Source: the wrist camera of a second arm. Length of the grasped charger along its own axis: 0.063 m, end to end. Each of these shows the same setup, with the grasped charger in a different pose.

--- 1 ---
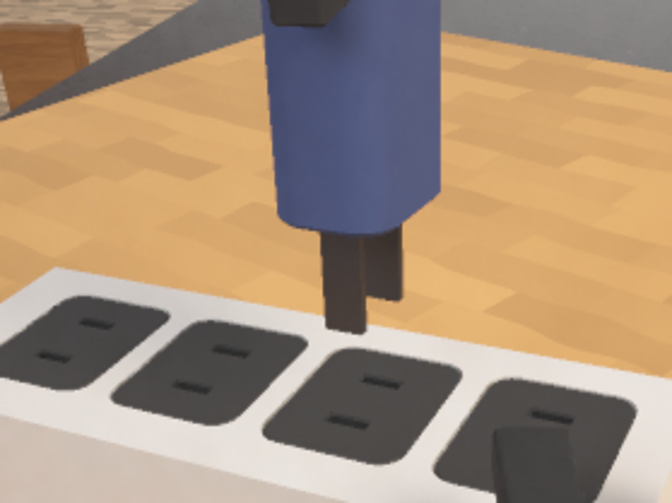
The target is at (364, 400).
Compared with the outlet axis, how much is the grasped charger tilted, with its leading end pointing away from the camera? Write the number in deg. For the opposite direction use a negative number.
-3
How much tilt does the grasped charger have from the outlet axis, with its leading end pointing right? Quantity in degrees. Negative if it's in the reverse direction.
-2
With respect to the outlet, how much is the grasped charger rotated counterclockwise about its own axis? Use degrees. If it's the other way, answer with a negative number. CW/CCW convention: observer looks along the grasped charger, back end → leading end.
-1
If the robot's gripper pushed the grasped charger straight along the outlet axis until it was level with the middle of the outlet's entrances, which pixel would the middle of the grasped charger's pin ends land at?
(372, 416)

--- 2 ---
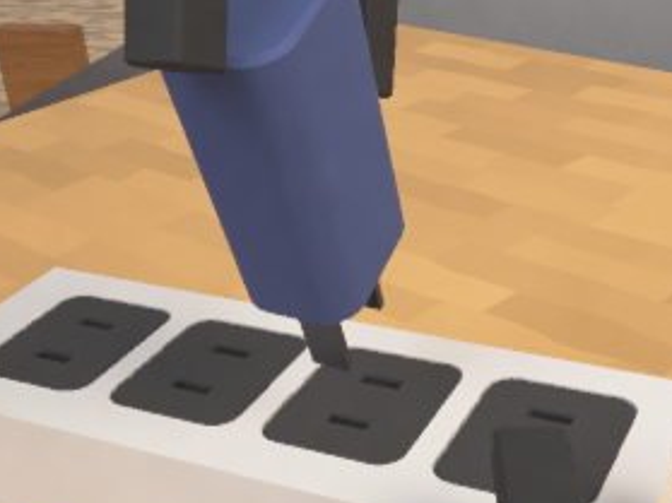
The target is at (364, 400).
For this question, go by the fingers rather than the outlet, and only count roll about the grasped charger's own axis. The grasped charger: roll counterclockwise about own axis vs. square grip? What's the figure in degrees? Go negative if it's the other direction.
3
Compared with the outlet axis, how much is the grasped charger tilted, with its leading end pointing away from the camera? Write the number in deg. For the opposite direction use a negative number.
21
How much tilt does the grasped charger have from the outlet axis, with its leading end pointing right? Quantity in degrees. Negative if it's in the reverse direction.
8
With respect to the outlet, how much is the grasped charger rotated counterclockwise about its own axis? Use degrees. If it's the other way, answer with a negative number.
0
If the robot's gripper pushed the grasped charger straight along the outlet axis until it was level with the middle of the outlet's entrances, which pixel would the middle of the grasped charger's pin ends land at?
(355, 401)

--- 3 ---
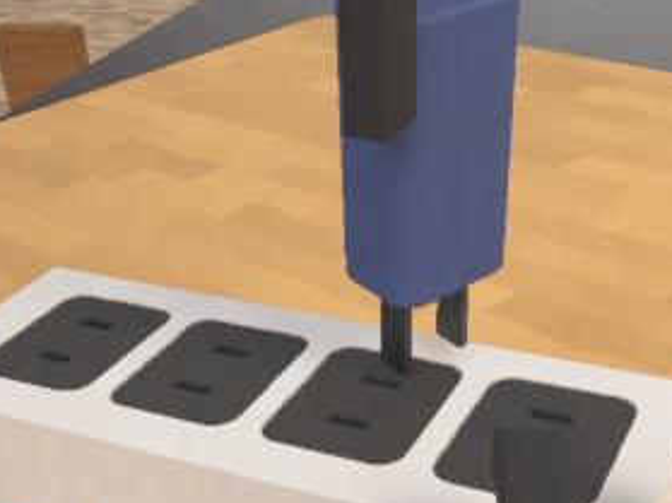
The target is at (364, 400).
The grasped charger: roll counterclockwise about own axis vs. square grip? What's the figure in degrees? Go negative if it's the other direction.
-25
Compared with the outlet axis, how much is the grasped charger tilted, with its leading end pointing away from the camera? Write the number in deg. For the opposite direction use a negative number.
5
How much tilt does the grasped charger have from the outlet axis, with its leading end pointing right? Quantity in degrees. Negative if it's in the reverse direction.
-2
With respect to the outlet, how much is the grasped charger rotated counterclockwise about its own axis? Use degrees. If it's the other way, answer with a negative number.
-25
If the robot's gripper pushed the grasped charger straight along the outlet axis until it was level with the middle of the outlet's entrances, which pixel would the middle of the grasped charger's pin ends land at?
(424, 360)

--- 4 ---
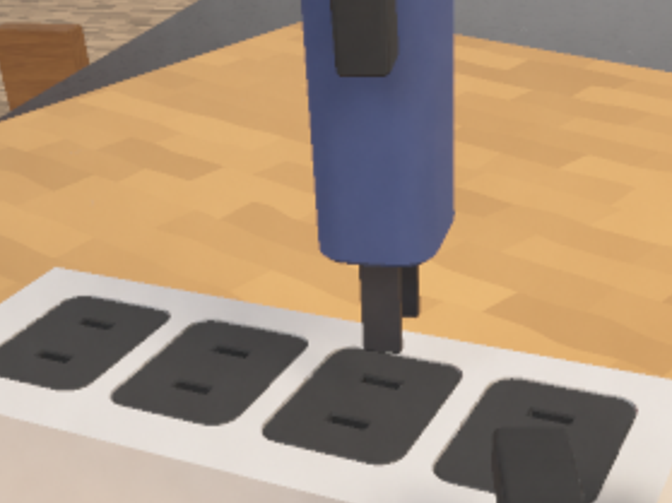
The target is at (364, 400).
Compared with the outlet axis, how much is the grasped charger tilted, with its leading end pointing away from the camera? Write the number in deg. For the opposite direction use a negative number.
-2
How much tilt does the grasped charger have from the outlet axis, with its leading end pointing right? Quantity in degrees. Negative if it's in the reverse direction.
-1
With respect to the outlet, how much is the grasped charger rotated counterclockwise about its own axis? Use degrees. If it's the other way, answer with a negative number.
11
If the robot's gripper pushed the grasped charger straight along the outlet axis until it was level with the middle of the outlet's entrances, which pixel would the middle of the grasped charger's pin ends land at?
(394, 375)

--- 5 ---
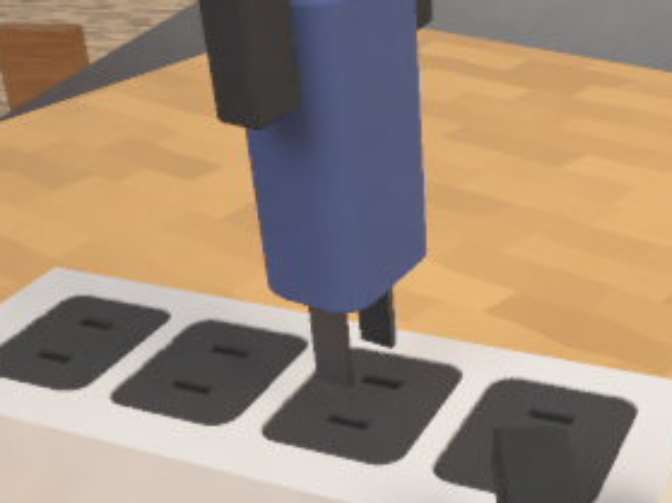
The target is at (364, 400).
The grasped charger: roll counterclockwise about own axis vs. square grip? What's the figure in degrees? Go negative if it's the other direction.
-1
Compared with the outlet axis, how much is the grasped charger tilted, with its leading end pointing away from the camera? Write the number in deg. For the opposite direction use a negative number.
4
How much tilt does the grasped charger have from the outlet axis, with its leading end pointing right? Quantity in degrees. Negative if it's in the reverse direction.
1
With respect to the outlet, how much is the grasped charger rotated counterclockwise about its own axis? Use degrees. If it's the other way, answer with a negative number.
-8
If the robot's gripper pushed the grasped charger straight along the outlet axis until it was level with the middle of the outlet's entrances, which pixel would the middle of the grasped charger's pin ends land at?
(360, 395)

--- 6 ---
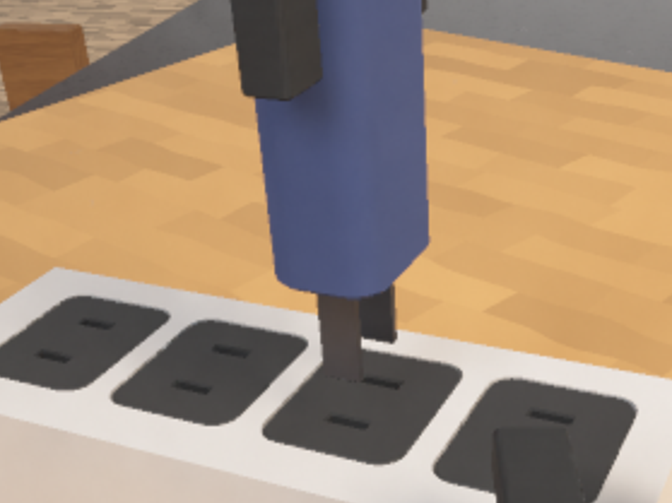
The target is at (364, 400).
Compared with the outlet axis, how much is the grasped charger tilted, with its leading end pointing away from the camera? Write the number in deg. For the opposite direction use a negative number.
0
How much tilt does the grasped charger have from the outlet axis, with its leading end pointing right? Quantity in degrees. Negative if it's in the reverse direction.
0
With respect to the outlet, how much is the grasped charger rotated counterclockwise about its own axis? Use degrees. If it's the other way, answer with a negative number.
0
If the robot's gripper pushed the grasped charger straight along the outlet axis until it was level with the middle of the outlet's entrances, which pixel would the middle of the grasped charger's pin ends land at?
(364, 400)

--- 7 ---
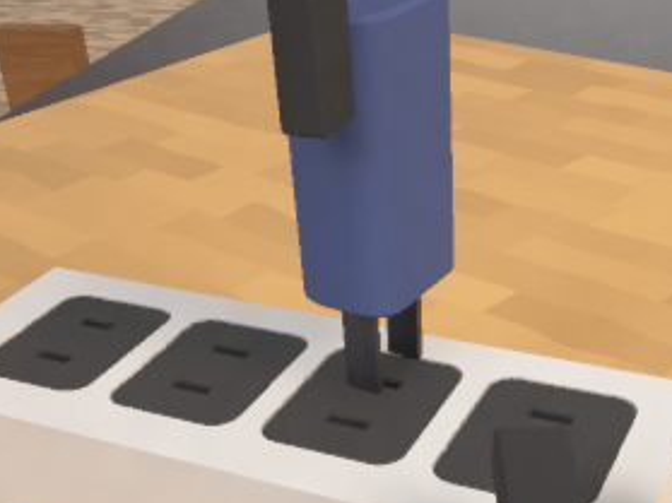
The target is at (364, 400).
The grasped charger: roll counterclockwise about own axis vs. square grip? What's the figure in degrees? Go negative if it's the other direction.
-8
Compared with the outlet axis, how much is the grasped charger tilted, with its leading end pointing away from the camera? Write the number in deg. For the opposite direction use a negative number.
0
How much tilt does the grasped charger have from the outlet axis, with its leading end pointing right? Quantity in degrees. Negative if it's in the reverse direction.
0
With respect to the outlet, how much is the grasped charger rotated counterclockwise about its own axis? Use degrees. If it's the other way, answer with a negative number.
-8
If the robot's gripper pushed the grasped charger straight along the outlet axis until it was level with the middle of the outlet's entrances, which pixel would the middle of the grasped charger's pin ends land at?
(386, 372)

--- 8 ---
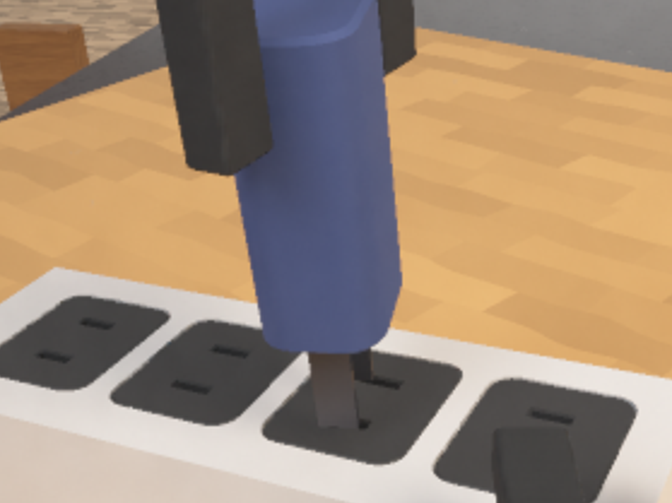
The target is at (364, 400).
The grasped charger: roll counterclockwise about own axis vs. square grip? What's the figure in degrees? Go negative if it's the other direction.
21
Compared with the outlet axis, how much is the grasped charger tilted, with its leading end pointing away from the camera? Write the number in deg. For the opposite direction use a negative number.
4
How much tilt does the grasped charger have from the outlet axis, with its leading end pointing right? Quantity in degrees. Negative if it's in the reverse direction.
2
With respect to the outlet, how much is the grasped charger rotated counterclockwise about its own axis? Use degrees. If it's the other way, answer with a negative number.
15
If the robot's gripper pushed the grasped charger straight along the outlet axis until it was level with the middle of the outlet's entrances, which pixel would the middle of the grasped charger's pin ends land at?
(348, 418)
